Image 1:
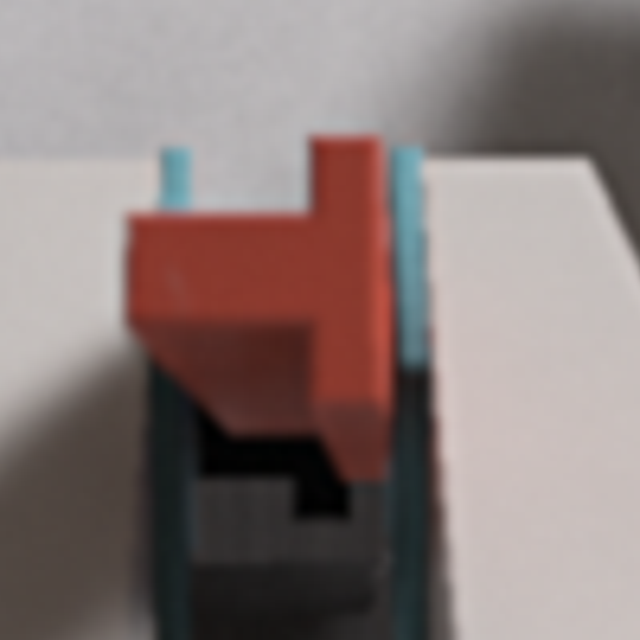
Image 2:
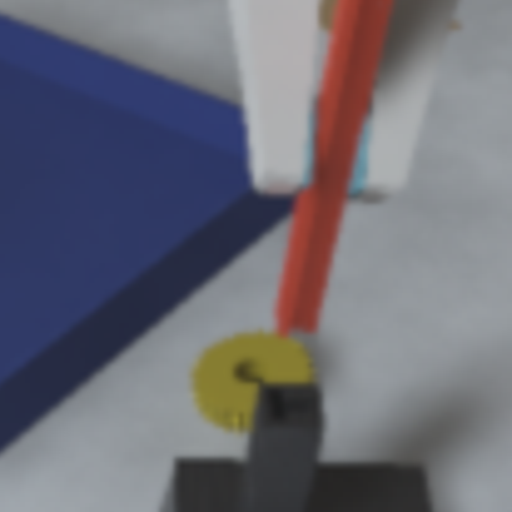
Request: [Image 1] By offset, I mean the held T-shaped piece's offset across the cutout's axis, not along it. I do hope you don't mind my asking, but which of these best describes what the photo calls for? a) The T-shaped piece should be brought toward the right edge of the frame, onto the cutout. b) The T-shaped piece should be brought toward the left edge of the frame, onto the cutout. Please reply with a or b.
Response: b

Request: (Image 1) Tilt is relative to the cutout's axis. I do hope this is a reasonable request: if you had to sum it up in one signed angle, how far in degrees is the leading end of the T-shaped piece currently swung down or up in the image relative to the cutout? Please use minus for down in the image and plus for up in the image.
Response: +5°

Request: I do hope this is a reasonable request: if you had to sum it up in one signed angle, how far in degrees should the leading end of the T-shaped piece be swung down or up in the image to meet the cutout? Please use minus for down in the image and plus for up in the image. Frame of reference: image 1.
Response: -5°

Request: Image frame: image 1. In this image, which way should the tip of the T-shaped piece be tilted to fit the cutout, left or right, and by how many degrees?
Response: Left, 2 degrees

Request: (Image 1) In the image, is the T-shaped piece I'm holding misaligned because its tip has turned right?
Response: Yes

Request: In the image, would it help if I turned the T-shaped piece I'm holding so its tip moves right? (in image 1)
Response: No
